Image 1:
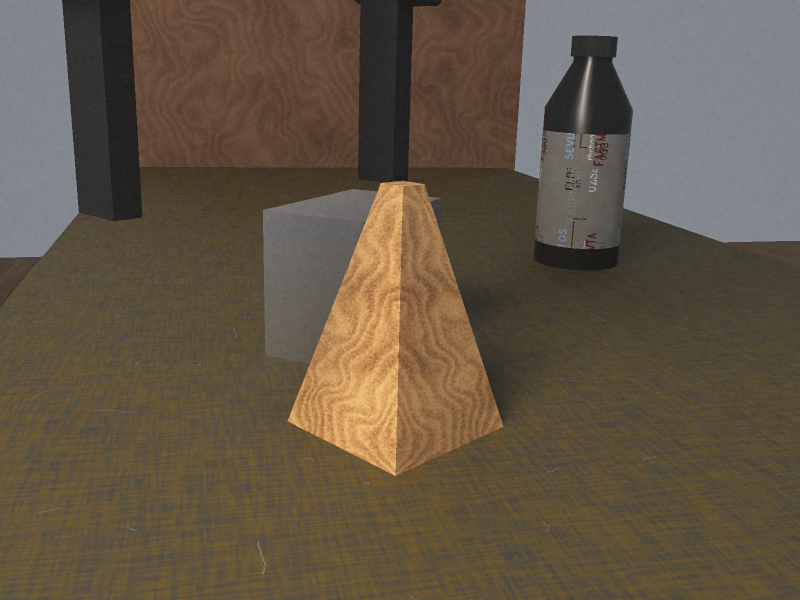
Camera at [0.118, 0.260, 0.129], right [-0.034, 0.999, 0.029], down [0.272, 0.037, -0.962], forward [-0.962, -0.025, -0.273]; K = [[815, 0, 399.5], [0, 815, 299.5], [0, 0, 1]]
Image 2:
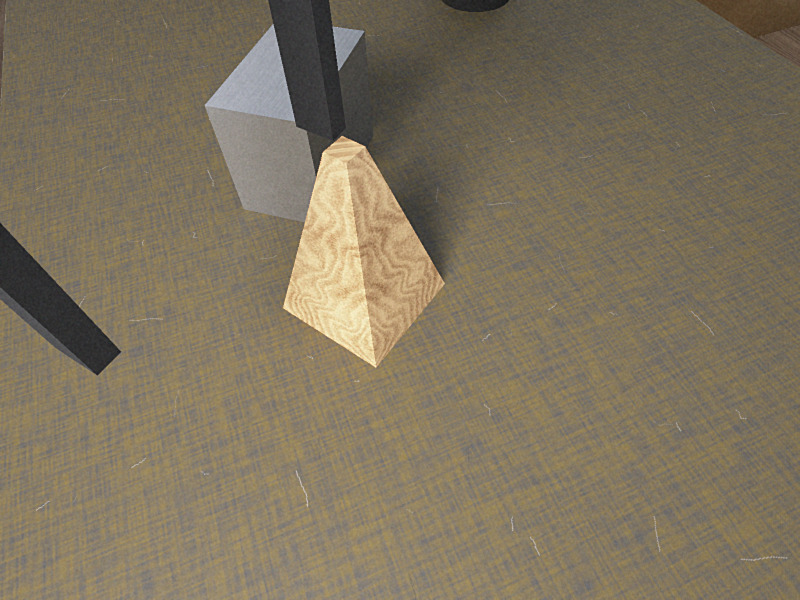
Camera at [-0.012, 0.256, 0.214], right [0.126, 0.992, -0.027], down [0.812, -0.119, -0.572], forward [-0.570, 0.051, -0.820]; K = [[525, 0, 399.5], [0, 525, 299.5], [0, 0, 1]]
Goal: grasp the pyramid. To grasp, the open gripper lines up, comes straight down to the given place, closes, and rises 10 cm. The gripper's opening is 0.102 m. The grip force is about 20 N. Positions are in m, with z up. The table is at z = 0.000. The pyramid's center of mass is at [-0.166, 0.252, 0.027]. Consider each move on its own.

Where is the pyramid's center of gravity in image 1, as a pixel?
[397, 355]

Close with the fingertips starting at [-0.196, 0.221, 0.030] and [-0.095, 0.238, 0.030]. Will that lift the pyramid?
No

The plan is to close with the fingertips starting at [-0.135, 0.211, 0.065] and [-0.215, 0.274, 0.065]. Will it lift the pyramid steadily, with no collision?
Yes

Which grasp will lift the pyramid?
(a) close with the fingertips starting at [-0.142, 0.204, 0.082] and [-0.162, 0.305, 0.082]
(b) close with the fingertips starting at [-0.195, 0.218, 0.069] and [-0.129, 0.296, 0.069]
(b)

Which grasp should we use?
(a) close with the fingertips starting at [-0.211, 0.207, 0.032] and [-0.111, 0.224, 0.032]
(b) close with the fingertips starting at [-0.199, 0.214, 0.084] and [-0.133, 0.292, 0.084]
(b)

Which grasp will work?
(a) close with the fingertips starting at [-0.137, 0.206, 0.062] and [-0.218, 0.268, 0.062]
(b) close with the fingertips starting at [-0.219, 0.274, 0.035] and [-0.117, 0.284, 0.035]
(a)
